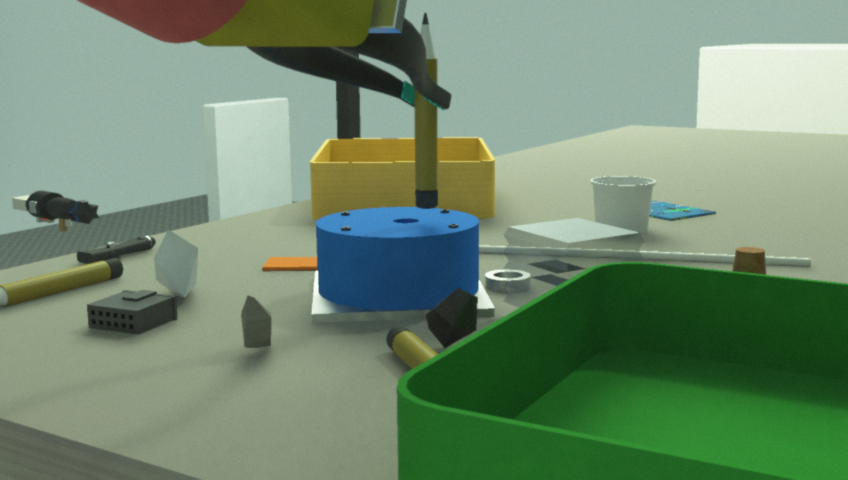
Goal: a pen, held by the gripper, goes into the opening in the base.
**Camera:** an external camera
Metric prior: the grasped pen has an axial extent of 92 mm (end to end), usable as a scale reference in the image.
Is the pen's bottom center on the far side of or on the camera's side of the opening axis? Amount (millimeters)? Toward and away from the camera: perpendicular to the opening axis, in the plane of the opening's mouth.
Can't tell exactly from this view: probably between 16 mm to the camera's side and 4 mm to the camera's side. A closer look or another angle would help.
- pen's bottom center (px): [426, 206]
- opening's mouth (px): [406, 220]
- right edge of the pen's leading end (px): [435, 206]
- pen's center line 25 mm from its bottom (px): [426, 155]
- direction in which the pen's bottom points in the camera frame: [0.01, 0.97, 0.26]
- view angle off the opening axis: 79°
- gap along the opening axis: 8 mm
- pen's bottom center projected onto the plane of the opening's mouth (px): [426, 223]
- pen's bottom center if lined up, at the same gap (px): [405, 204]
